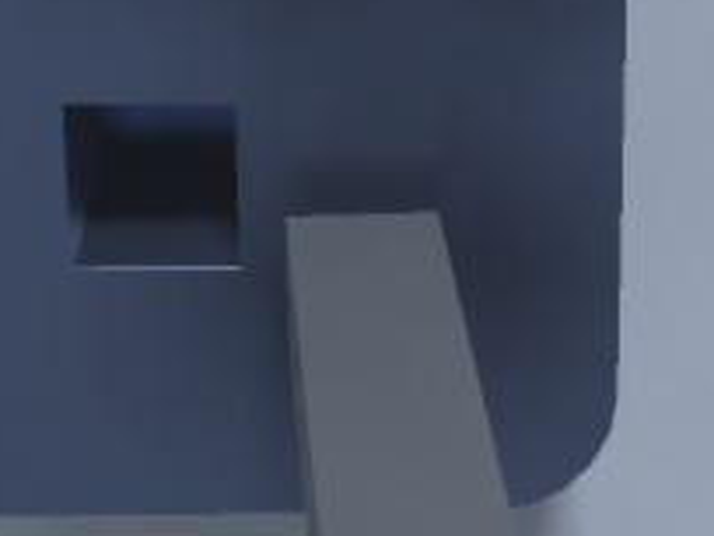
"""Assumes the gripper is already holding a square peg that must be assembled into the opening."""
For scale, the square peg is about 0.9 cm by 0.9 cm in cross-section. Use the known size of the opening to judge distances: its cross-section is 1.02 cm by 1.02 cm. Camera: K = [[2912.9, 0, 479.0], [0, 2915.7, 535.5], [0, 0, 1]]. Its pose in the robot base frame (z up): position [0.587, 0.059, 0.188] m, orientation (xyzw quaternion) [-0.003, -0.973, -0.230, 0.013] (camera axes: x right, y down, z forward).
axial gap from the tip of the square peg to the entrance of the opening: 4 mm
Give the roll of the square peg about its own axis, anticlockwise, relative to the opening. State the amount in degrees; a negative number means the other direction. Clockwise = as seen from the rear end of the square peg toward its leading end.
0
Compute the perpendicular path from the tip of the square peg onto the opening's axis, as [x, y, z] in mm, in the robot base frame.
[12.6, -4.7, 0.0]
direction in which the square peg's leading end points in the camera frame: [-0.10, -0.44, 0.89]
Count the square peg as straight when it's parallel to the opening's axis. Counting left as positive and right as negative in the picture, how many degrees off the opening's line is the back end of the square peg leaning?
-4°
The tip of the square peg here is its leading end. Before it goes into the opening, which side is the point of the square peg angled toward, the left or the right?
It's angled toward the left.
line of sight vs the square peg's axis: 22°
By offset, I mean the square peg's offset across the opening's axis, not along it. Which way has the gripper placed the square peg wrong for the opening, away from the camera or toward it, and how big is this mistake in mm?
Away from the camera, 3 mm.
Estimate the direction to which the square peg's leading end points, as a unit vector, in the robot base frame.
[0.07, 0.00, -1.00]
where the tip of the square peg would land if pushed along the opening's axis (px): (363, 259)
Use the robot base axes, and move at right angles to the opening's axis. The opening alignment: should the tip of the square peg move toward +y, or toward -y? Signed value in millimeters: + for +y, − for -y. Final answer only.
-5
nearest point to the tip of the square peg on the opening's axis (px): (146, 212)
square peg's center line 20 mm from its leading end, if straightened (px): (359, 424)
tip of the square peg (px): (363, 285)
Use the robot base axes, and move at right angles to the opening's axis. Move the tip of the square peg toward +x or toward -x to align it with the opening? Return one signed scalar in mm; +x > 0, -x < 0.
13
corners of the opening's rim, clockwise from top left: (61, 106), (234, 105), (240, 266), (72, 268)
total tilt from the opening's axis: 4°
